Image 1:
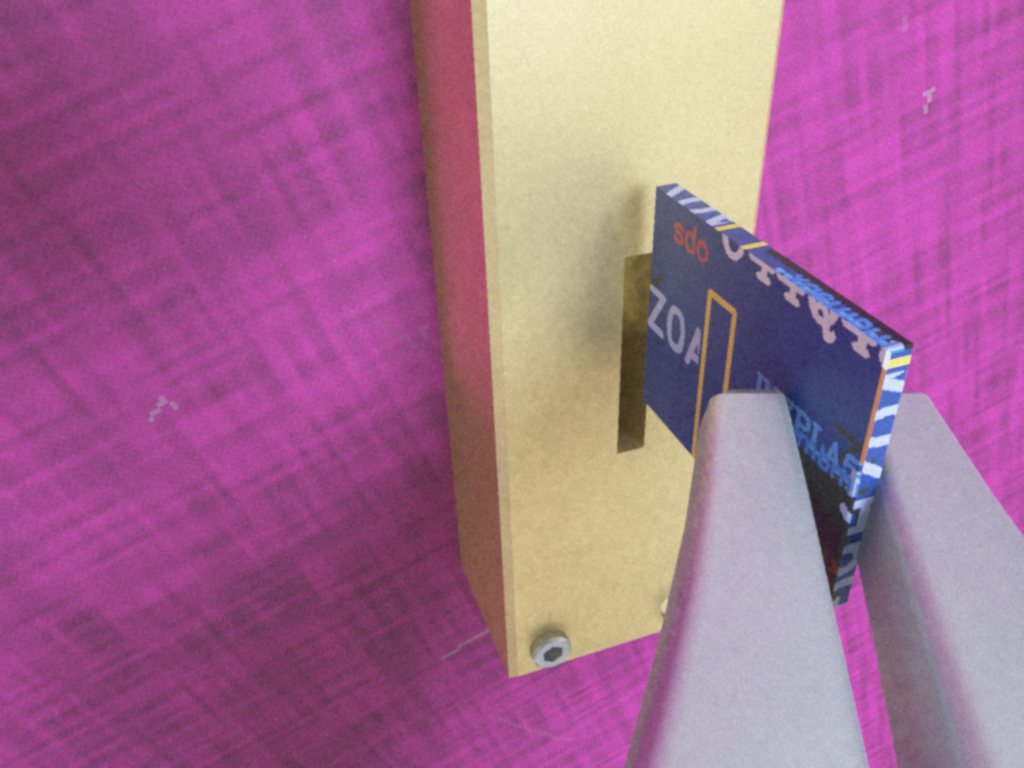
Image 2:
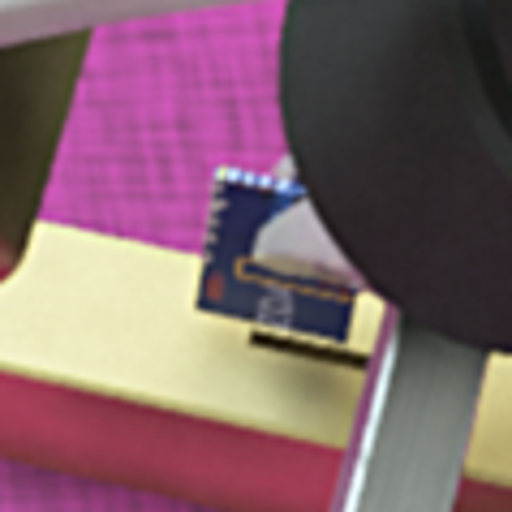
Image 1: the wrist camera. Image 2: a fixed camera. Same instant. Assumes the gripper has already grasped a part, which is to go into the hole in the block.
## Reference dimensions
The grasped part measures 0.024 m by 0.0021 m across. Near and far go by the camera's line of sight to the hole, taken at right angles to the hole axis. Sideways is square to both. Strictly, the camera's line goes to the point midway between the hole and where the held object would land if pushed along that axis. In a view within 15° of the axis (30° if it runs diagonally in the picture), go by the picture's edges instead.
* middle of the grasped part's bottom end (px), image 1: x=657, y=298
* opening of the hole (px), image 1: x=635, y=359
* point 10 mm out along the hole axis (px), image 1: x=679, y=407
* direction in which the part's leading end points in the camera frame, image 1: [-0.33, -0.51, 0.79]
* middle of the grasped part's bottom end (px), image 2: x=271, y=323
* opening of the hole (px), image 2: x=330, y=354
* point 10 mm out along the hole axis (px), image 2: x=339, y=314
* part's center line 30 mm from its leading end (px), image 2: x=294, y=196
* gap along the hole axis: 4.3 mm
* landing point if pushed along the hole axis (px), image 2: x=267, y=340
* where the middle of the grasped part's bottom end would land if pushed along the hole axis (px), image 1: x=638, y=280
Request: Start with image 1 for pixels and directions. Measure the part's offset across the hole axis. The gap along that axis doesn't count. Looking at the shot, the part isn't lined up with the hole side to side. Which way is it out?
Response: Right
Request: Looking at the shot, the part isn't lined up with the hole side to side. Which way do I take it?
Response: Left
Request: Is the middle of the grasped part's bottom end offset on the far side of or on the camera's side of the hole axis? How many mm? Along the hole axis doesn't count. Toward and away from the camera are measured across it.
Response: camera's side, 7.6 mm
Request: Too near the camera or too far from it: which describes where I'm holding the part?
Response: Too near the camera.
